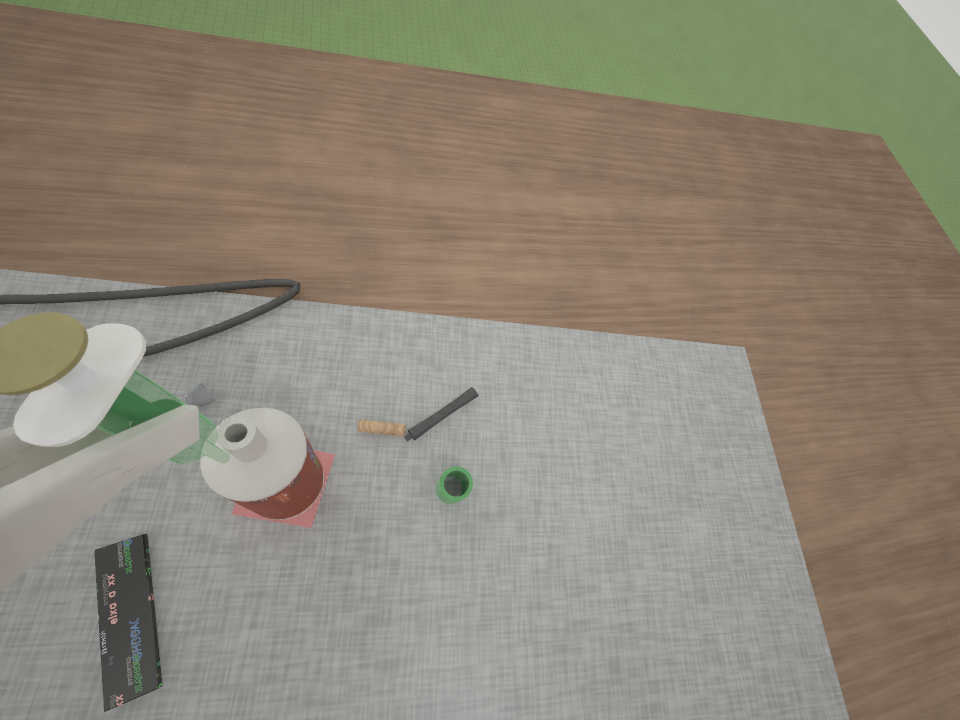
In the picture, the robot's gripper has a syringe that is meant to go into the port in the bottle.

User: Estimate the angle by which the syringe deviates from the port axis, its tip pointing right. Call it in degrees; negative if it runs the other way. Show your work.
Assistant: Tip at [224, 458]
50 mm back along its center line: [144, 413]
If it were straight, that would be at [172, 418]
The difference has a component of 29.8 px left
At about 3.66 px/mm, that's 29.8 / 3.66 = 8.1 mm
Its rear end leans asin(8.1 / 50) = 9° that way, so its tip points right
Answer: 9
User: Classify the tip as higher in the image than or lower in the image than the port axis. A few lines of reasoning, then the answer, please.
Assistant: Tip at [224, 458], port at [236, 432]
Gap along the axis ≈ 2.6 mm
Pushed straight in, it lands at [226, 459]
Its miss has a component of 28.3 px down in the image
Scale that way ≈ 2.37 px/mm
Offset = 28.3 / 2.37 = 11.9 mm
Answer: lower
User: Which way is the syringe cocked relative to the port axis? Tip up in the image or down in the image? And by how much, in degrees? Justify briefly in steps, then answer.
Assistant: Tip at [224, 458]
50 mm back along its center line: [144, 413]
If it were straight, that would be at [172, 418]
The difference has a component of 3.3 px up in the image
At about 3.26 px/mm, that's 3.3 / 3.26 = 1.0 mm
Its rear end leans asin(1.0 / 50) = 1° that way, so its tip points down in the image
Answer: down, 1°
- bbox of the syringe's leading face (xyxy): [219, 453, 230, 463]
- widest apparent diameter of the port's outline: 24 px
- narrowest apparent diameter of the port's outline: 18 px
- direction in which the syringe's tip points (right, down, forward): [-0.08, 0.48, 0.87]
